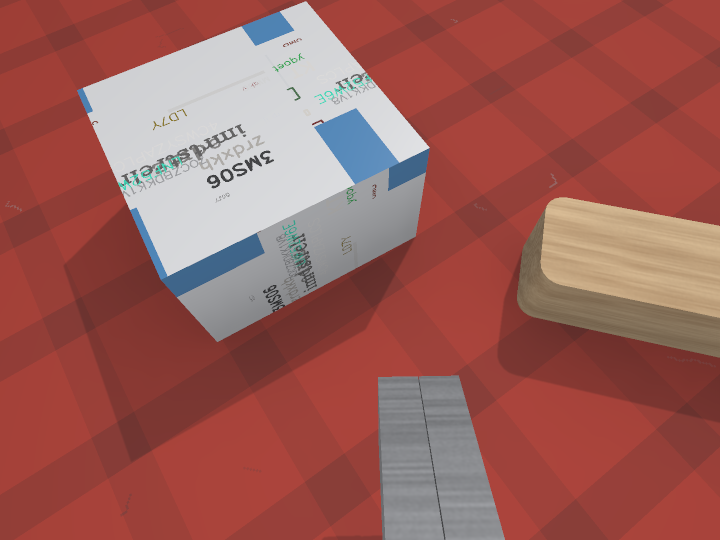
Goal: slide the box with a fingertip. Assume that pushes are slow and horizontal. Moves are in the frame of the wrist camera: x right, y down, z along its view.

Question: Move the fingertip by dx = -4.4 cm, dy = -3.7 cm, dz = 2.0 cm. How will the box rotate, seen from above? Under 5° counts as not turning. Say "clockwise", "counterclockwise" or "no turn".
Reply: clockwise

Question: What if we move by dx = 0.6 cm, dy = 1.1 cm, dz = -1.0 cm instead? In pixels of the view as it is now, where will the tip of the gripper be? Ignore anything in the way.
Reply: (451, 472)
